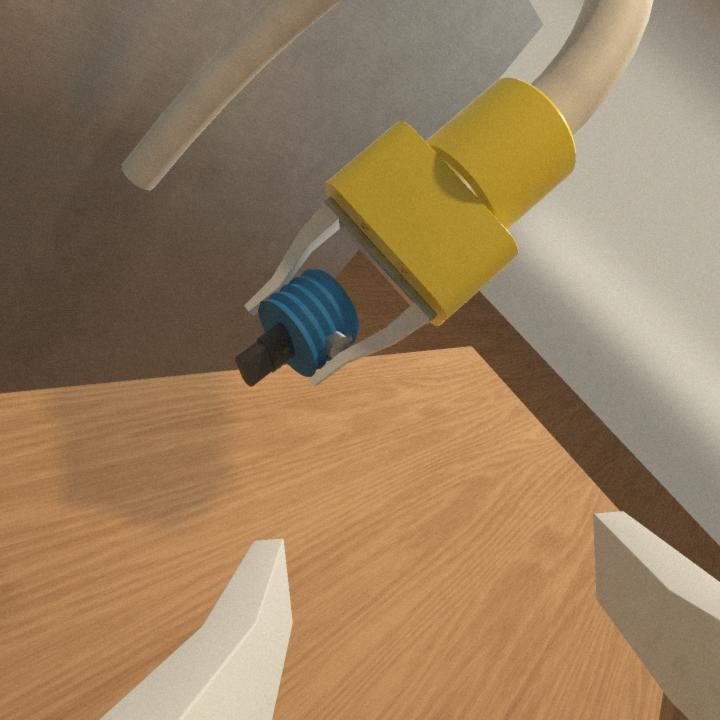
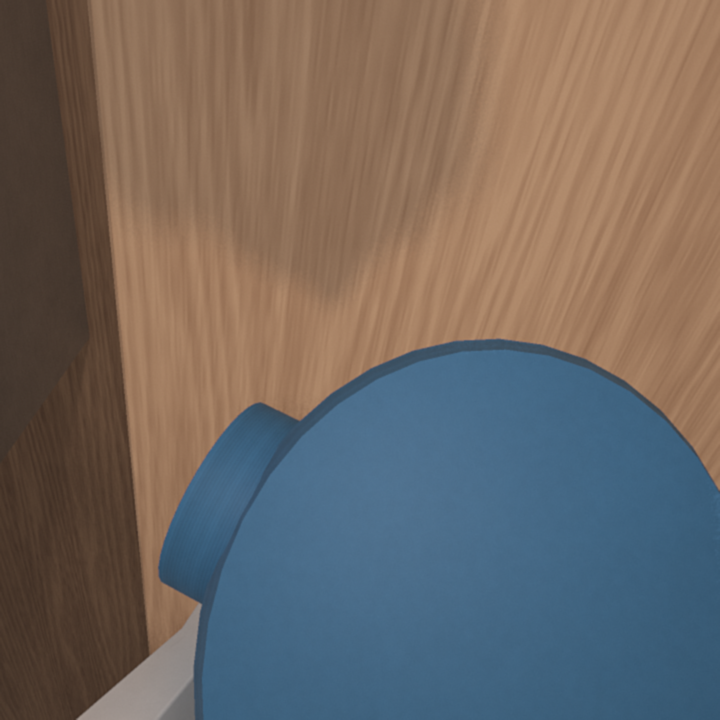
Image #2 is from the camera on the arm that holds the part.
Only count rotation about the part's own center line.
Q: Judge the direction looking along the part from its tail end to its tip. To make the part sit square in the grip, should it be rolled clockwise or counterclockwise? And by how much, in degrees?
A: Counterclockwise, 30°

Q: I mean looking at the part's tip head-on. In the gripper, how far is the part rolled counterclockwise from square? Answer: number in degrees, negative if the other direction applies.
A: 30

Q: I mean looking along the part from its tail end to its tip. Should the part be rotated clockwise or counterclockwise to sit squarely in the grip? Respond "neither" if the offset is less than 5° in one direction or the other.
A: Counterclockwise
